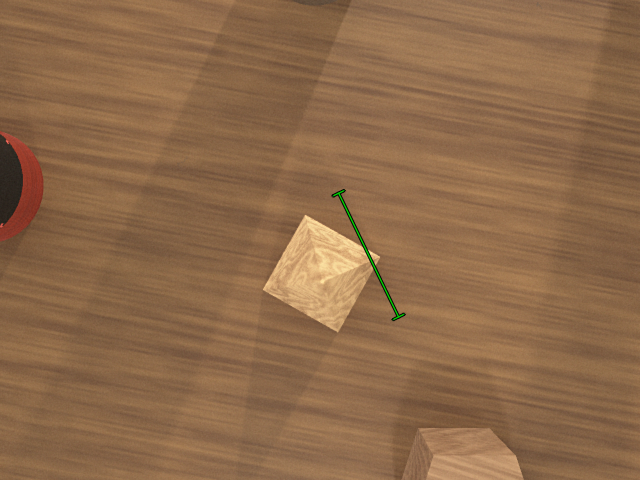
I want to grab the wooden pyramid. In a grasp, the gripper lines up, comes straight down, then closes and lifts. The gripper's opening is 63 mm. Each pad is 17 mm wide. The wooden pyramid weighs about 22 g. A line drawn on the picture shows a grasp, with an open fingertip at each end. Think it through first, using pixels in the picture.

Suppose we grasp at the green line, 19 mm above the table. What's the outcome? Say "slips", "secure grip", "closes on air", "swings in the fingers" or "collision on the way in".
Open fingertips: (338, 193) and (398, 316)
Way in: clear.
The fingers overlap it by 10 mm from their tips.
They meet a corner or a slope.
That's too steep for friction to hold.
Answer: slips
